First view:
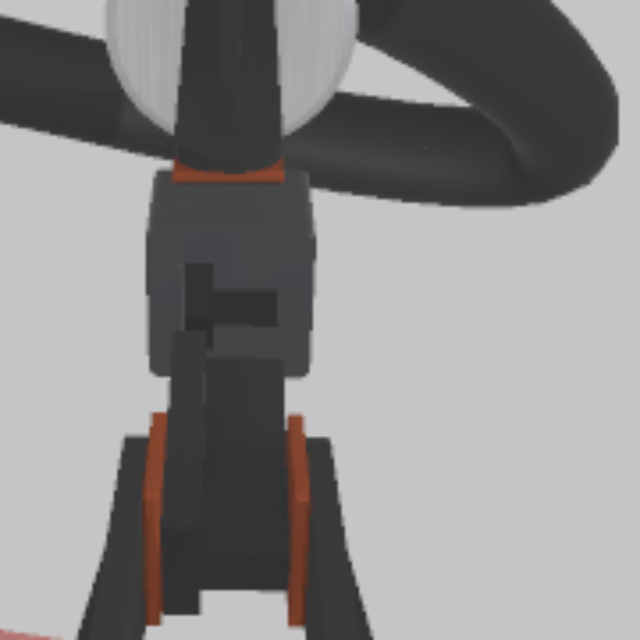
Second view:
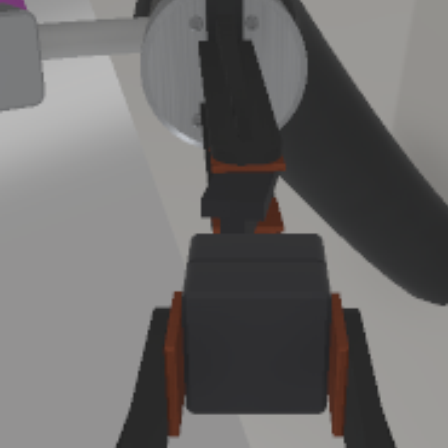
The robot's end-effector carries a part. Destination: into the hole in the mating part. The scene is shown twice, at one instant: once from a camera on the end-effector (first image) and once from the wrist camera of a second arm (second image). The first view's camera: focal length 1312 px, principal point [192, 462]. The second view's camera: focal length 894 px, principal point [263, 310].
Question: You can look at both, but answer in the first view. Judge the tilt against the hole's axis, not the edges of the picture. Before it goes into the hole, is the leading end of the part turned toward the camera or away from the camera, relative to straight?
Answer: toward
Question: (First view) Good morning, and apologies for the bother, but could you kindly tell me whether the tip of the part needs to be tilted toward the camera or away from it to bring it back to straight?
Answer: Away
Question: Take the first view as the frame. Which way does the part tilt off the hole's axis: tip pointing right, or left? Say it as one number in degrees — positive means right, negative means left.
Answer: 0
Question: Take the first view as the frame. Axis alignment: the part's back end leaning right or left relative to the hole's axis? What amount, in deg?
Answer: 0°
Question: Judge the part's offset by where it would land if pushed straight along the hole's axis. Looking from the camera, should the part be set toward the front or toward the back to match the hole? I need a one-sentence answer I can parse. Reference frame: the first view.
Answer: It should be set toward the back.
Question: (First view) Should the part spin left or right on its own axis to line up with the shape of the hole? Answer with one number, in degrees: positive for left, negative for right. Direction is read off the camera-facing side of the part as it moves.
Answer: 0
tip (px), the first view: [228, 374]
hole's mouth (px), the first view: [229, 307]
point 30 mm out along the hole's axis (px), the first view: [228, 418]
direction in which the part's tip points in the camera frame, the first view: [0.03, -0.68, 0.74]
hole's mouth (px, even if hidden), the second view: [256, 291]
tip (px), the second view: [232, 230]
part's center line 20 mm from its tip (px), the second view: [246, 196]
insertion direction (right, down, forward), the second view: [0.01, 0.49, -0.87]
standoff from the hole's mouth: 0.0280 m
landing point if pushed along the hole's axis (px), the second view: [229, 290]
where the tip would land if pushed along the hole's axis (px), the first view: [229, 275]
